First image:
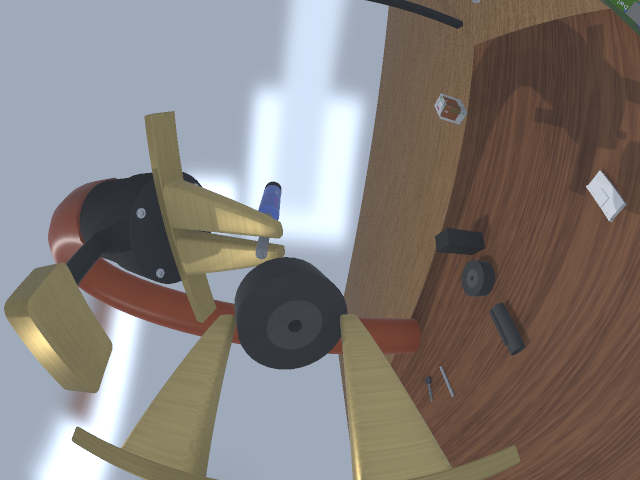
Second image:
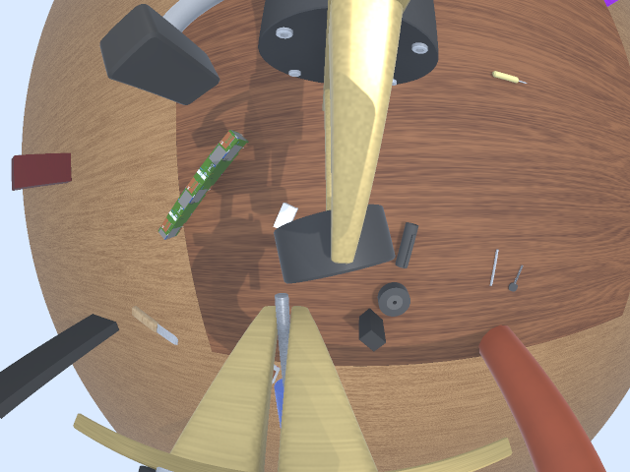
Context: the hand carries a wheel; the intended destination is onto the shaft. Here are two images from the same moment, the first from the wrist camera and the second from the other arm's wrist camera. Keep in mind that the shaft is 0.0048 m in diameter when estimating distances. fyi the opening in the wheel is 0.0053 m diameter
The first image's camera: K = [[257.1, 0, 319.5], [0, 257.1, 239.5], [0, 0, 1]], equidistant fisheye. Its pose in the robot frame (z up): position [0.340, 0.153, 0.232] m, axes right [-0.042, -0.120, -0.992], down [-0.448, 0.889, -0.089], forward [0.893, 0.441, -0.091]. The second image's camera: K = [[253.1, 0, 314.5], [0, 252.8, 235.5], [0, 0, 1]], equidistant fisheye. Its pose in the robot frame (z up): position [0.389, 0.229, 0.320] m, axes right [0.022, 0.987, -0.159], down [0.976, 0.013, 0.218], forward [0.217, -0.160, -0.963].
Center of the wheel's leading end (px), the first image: (283, 303)
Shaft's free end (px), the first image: (261, 254)
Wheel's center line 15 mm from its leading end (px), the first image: (292, 321)
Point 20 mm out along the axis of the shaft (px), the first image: (256, 284)
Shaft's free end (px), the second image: (281, 295)
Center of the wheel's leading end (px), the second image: (340, 271)
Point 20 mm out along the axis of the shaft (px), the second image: (278, 237)
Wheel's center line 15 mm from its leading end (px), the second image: (330, 230)
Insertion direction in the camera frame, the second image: [0.02, 0.99, 0.14]
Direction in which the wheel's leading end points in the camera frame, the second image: [0.22, 0.97, -0.11]
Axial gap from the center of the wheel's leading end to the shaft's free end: 6.4 mm
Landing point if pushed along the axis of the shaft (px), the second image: (340, 288)
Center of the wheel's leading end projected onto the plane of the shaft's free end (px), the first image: (283, 293)
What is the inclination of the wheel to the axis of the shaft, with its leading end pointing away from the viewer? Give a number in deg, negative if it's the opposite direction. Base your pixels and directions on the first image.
14.6
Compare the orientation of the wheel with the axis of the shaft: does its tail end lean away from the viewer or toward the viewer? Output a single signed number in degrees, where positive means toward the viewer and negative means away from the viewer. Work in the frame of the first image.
14.6
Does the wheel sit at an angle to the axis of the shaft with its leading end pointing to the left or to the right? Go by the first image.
Left
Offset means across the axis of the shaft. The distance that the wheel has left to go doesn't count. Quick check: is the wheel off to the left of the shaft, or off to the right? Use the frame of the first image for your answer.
It's off to the right.
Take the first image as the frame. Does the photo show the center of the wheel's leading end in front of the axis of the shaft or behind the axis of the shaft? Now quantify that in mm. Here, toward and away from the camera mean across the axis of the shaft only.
Behind, 19.0 mm
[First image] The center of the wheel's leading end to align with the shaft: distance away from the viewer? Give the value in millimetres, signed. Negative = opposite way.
-19.0
